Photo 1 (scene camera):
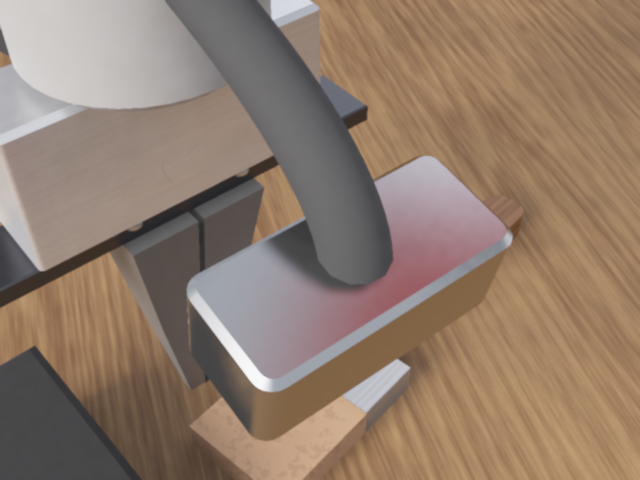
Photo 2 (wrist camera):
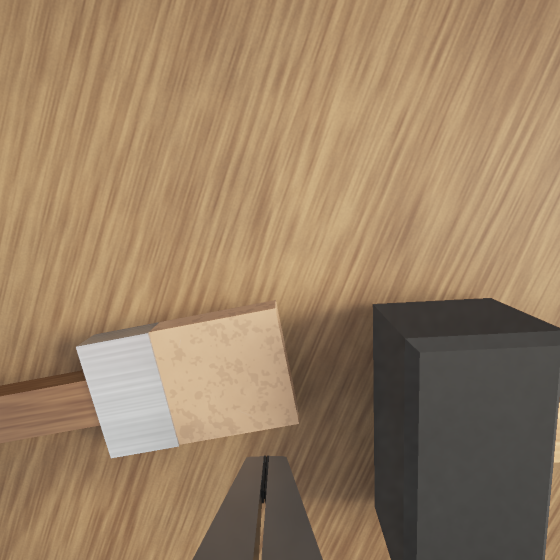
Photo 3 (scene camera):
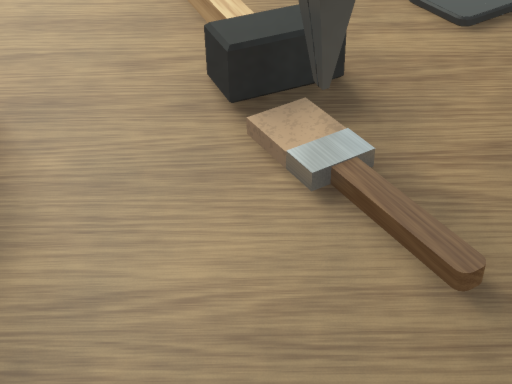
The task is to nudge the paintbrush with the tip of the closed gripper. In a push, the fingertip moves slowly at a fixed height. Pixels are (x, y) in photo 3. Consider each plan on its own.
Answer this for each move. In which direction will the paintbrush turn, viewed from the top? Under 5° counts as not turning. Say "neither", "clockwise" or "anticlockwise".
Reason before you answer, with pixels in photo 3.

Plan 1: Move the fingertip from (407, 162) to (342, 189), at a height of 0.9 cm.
Center of mass: (343, 170)
Looking along the push, its line passes 1.7 cm left of the center of mass.
Pushing on the left turns it clockwise.
Answer: clockwise

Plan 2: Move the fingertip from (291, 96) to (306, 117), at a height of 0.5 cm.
Center of mass: (343, 170)
Looking along the push, its line passes 0.1 cm left of the center of mass.
That leaves almost no lever to turn it.
Answer: neither
